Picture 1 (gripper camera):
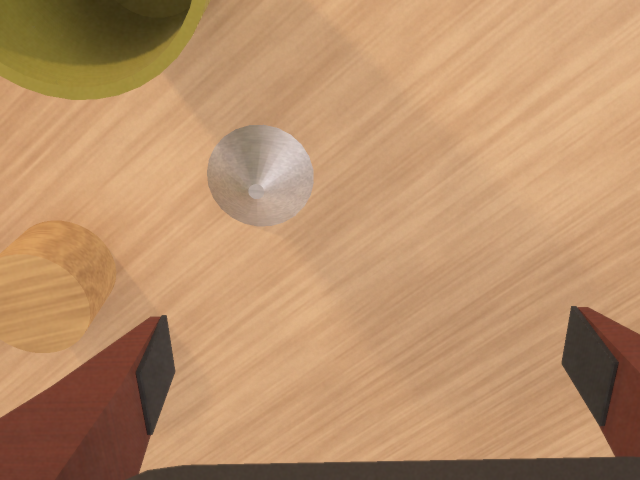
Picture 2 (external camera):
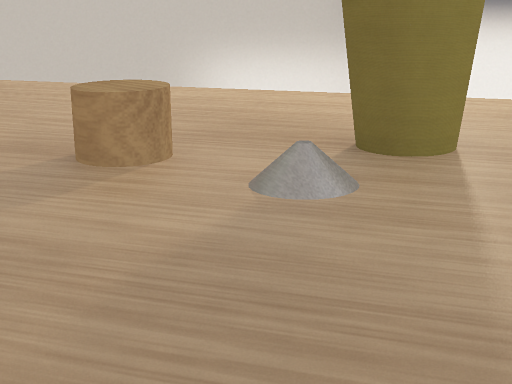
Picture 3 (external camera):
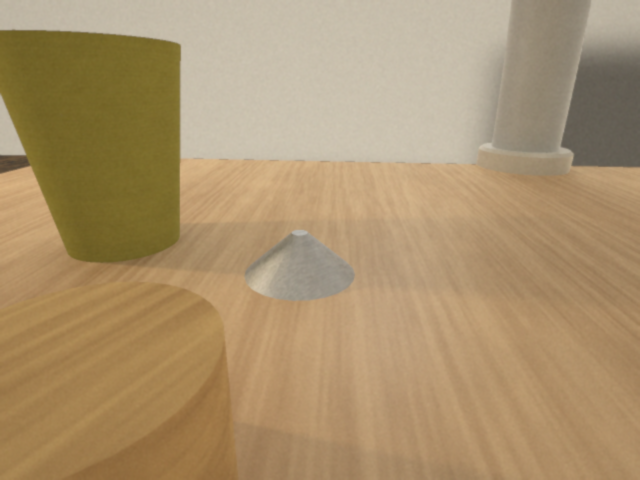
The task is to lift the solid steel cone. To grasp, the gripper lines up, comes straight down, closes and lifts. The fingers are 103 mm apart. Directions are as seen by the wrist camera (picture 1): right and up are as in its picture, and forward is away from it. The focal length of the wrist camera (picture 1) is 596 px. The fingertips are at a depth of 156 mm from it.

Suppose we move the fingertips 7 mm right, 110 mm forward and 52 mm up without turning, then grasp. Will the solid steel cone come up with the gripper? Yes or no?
No

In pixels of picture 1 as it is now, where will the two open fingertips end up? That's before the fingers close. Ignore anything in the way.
[247, 185] and [478, 179]

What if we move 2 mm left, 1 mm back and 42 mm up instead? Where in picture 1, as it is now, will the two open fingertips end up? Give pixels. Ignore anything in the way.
[164, 181] and [561, 171]

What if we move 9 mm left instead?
[137, 343] and [531, 335]

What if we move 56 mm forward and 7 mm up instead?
[210, 296] and [500, 290]

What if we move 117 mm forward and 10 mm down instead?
[234, 320] and [460, 315]

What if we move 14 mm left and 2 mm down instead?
[117, 352] and [511, 344]

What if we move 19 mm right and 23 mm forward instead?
[253, 330] and [597, 322]

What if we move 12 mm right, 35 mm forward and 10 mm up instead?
[235, 292] and [557, 285]
